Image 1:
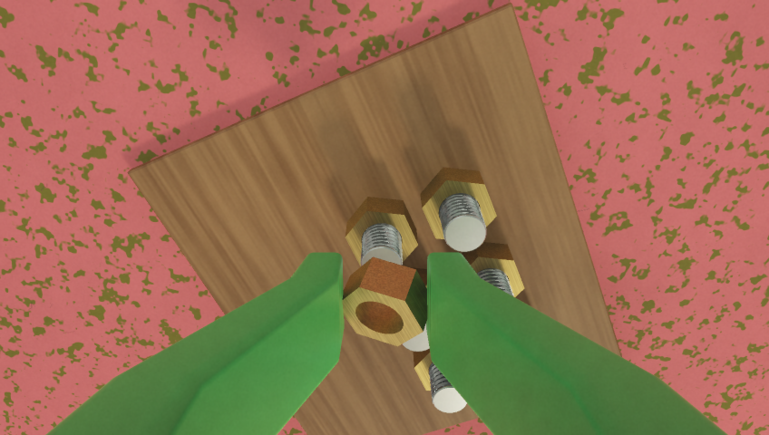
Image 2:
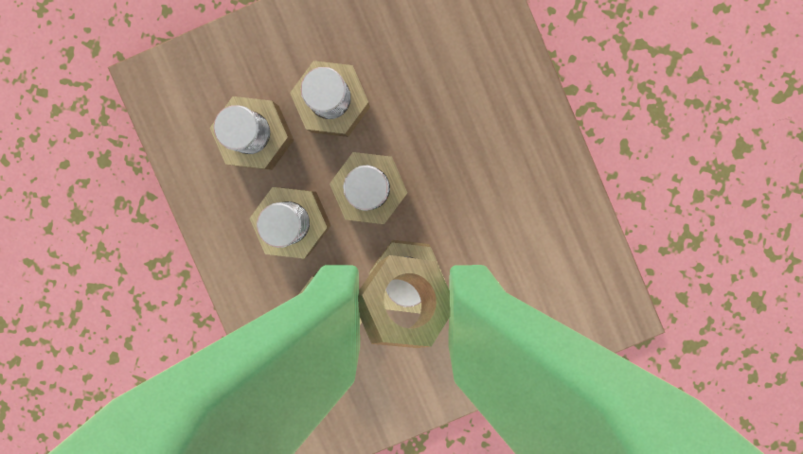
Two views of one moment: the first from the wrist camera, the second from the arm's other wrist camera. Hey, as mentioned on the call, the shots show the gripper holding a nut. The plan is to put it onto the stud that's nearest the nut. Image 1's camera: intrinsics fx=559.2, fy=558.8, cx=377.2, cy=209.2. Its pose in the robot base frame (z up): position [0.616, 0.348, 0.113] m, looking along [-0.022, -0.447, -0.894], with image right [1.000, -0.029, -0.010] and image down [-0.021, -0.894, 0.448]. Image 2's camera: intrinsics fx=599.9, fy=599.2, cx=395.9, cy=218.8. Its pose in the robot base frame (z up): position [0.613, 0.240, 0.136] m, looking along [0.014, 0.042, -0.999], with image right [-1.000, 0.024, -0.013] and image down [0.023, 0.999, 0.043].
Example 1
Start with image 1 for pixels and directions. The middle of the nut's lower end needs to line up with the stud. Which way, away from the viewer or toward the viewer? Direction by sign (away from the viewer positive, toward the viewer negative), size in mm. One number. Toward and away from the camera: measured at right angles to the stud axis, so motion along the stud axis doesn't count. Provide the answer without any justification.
+2.5
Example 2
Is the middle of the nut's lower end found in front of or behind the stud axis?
in front
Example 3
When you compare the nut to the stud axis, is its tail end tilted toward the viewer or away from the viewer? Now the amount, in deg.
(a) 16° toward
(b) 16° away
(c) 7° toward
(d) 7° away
b
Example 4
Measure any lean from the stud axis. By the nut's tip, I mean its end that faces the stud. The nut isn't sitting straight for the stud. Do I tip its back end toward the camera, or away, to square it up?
Toward
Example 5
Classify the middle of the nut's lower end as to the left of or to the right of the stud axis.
right
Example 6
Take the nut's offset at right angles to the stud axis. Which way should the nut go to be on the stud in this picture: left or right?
left
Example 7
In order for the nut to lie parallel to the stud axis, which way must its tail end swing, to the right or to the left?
right
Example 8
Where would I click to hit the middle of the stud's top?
(381, 264)
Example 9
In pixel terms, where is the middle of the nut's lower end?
(391, 286)
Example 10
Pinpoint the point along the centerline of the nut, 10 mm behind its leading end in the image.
(379, 317)
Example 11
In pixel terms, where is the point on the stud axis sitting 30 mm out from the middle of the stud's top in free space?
(381, 334)
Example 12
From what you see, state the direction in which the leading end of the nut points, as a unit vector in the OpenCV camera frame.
[0.31, -0.65, 0.69]
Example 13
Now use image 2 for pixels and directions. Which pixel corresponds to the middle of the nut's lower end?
(397, 305)
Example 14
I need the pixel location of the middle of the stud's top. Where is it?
(407, 285)
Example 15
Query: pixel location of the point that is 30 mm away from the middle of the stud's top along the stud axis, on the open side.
(408, 307)
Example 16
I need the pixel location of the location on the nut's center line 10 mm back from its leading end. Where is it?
(410, 300)
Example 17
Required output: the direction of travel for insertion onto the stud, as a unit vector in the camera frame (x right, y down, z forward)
[0.01, -0.04, 1.00]
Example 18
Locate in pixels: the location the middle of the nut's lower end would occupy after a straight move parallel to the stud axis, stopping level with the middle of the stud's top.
(397, 294)
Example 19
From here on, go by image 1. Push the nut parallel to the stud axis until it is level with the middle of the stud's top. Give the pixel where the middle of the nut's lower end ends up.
(391, 257)
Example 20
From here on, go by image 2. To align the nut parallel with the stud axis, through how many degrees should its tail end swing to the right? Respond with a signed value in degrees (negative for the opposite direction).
-18
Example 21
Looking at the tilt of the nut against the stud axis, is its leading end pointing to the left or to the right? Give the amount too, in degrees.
18° left
